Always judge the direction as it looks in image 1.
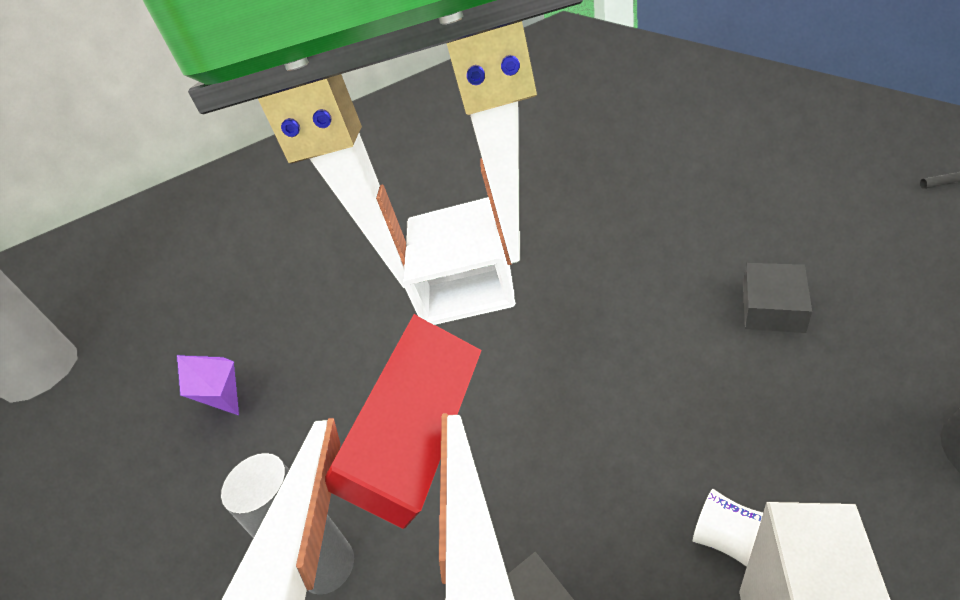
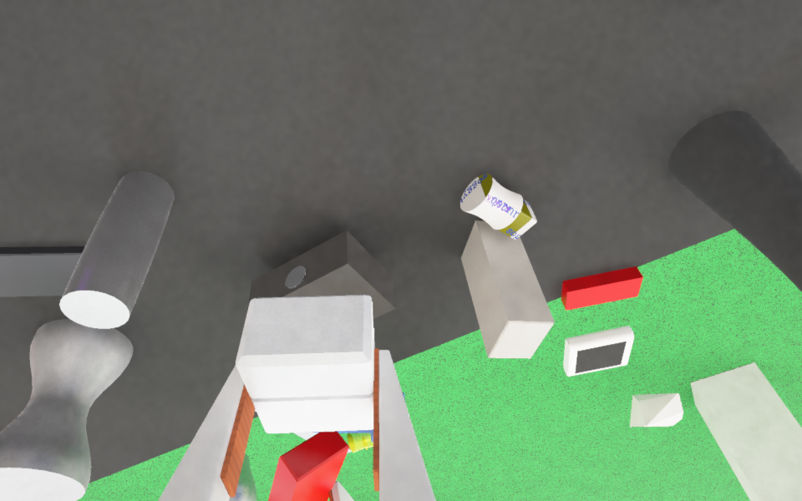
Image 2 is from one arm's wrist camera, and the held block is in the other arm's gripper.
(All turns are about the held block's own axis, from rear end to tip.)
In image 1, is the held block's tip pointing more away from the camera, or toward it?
Away
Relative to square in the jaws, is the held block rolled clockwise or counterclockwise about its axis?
Clockwise
